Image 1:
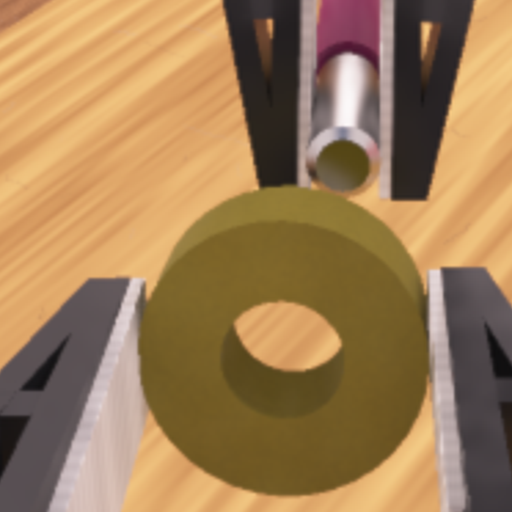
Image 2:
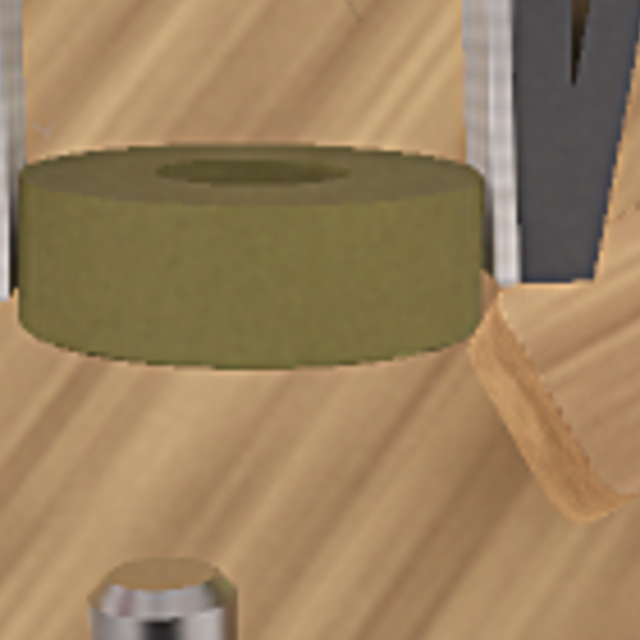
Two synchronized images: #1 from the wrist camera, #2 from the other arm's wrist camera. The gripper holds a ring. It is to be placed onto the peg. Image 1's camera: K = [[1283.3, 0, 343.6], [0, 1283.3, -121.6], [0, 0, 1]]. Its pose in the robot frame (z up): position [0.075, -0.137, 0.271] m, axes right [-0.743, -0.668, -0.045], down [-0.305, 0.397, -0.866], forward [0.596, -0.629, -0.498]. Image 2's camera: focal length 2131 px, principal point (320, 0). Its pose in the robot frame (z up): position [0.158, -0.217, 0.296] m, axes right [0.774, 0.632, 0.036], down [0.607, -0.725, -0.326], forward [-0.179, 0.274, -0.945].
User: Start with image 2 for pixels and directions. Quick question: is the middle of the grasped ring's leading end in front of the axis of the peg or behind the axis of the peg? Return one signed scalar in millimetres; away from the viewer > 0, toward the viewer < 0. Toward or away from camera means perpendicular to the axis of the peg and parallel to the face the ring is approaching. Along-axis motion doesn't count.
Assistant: +11

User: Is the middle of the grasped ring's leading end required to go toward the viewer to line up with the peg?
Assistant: yes

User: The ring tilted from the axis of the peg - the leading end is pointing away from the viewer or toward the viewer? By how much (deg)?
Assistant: 0°

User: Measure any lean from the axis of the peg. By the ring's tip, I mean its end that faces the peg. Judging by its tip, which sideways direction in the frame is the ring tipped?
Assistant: Left

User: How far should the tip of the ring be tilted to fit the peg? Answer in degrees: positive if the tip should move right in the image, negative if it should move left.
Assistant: +2°

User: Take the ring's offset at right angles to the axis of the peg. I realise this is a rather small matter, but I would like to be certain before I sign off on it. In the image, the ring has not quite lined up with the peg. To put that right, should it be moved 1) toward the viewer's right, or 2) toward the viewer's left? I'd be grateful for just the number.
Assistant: 2

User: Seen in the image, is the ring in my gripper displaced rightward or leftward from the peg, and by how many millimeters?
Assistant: Rightward, 6 mm
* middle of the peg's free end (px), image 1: (343, 165)
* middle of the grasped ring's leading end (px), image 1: (291, 316)
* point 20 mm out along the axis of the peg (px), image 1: (338, 242)
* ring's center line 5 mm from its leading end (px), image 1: (286, 340)
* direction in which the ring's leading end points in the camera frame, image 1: [0.06, -0.14, 0.99]
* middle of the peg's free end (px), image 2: (161, 573)
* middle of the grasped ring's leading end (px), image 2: (250, 318)
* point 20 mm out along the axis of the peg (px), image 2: (151, 217)
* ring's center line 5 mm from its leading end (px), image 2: (251, 237)
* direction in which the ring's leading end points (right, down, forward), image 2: [-0.01, 1.00, 0.05]
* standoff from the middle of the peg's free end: 12 mm
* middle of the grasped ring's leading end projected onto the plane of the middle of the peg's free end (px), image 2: (256, 511)
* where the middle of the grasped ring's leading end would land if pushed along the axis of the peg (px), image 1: (298, 265)
